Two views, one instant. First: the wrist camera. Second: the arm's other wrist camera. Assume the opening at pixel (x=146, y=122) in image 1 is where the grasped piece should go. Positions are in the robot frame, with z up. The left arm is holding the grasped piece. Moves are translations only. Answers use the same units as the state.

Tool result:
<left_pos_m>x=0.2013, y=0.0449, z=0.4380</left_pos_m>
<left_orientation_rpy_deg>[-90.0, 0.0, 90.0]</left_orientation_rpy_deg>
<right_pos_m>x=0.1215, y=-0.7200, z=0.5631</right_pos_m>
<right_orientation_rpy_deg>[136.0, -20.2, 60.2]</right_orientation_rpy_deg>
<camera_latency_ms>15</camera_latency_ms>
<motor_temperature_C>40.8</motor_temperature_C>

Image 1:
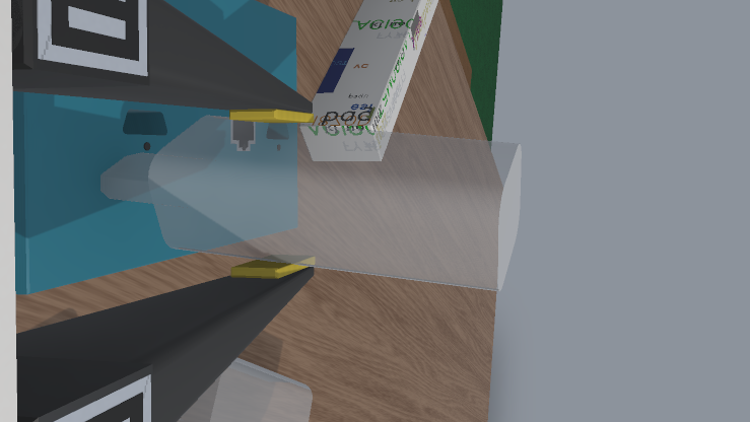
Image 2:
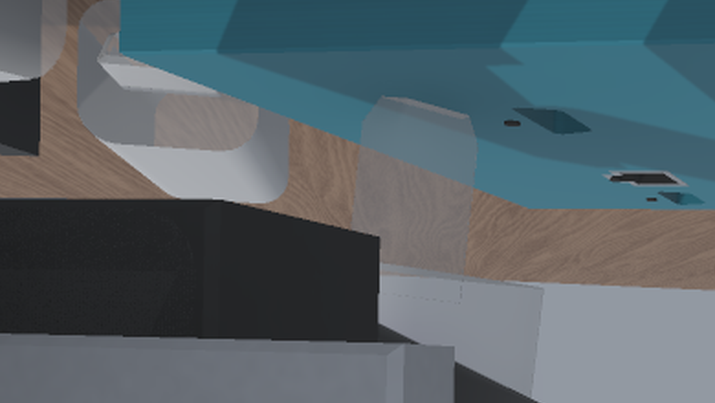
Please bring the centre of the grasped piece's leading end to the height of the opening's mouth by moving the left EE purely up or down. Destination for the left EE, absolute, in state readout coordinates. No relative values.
x=0.2013, y=0.0449, z=0.4375
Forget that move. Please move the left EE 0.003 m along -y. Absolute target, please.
x=0.2013, y=0.0419, z=0.4380
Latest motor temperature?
40.8 C
